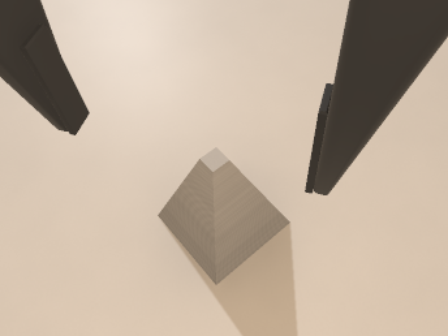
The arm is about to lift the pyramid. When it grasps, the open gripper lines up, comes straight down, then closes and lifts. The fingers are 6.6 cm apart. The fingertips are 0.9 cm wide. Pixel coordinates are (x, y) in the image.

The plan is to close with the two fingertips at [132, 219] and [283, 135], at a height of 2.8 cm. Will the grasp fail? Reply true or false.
false
